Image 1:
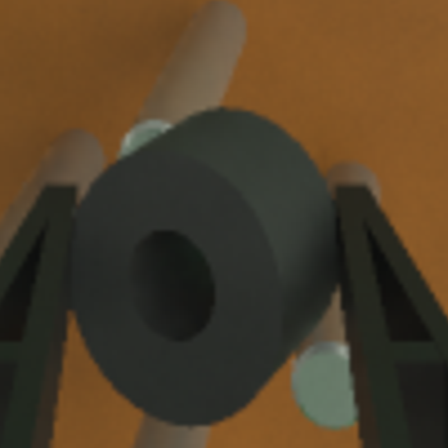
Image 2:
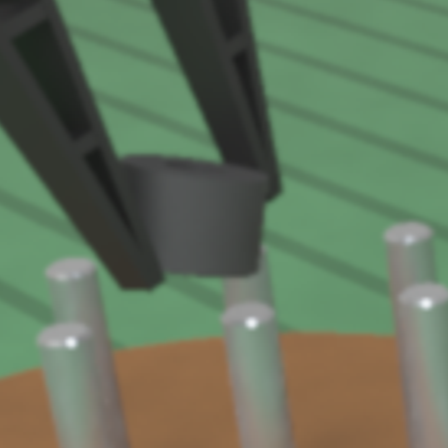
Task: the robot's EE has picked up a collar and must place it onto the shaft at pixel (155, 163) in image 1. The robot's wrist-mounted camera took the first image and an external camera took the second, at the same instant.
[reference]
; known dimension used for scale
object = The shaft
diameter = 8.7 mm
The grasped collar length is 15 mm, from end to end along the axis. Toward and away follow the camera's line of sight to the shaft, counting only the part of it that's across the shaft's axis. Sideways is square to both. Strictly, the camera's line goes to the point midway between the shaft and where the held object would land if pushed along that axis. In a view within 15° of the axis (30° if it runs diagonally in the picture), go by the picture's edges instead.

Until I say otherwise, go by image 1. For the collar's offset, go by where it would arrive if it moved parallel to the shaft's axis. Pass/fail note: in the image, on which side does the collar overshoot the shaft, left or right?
Right

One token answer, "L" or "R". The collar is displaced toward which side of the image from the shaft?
R

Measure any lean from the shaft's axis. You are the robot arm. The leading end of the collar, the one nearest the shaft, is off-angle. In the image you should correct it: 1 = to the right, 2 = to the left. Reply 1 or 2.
2

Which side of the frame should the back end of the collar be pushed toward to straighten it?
Right
